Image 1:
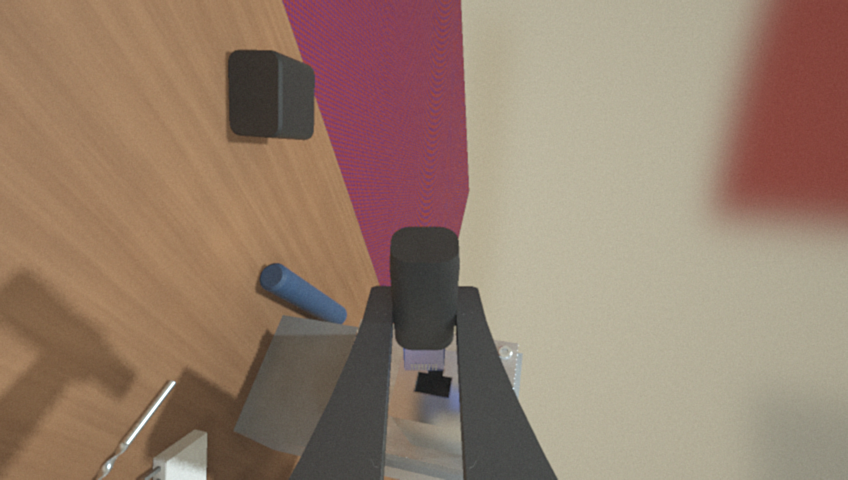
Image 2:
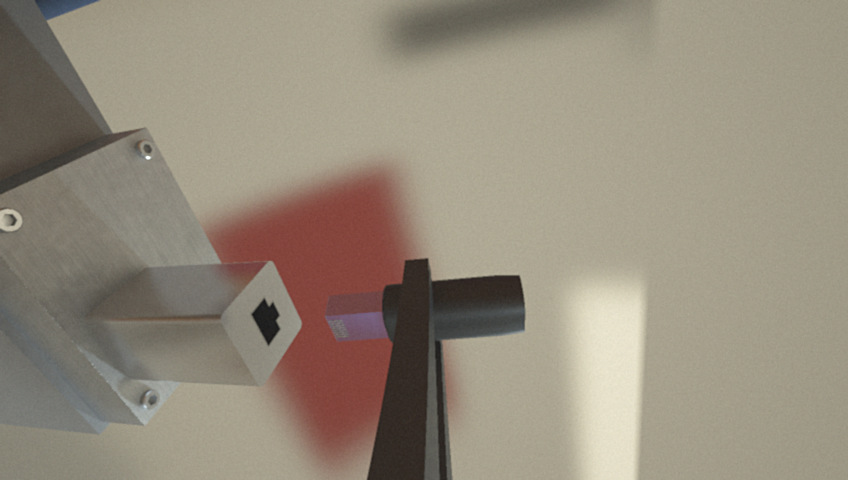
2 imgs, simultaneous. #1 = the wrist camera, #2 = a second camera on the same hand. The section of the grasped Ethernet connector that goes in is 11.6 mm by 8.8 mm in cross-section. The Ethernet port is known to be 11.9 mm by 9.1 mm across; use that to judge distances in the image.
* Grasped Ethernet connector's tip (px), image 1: [424, 360]
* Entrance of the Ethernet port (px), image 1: [433, 384]
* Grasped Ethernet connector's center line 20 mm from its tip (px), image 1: [424, 321]
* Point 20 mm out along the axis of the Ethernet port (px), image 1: [426, 364]
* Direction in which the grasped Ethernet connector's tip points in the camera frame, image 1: [0.00, 0.71, 0.70]
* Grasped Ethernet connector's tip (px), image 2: [332, 318]
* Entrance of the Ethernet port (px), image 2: [266, 322]
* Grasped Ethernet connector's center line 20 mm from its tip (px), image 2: [407, 312]
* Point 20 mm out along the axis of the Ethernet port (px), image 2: [329, 321]
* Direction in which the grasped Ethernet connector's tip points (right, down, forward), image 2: [-0.99, 0.10, 0.10]
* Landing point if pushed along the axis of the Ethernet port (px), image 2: [266, 319]
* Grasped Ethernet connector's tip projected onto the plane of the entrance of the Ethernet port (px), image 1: [431, 382]

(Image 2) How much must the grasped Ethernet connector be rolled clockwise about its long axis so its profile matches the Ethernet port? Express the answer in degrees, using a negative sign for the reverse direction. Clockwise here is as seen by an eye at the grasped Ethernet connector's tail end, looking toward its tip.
+13

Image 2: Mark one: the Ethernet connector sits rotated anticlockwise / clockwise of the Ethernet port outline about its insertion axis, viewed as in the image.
anticlockwise

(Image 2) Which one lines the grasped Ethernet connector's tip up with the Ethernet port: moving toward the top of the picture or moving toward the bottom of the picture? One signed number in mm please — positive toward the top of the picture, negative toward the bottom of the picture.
-0.8

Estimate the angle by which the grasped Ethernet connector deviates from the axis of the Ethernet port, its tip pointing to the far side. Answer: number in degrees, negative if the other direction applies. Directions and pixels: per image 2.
-12
